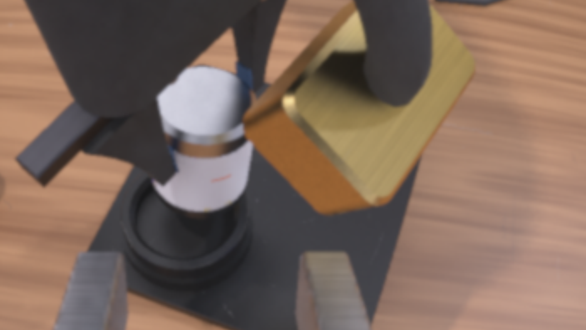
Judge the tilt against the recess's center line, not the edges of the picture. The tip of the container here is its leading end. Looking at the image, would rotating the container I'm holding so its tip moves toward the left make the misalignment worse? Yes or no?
Yes
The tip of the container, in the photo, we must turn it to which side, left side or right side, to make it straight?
right
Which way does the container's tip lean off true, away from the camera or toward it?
Toward
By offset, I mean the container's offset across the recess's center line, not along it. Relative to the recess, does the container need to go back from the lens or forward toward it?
Forward toward the lens, 6.3 mm.
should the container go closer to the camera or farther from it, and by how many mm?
closer to the camera, 6.3 mm
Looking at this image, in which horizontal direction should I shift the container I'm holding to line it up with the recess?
To the left.
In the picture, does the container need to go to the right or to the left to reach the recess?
It needs to go to the left.
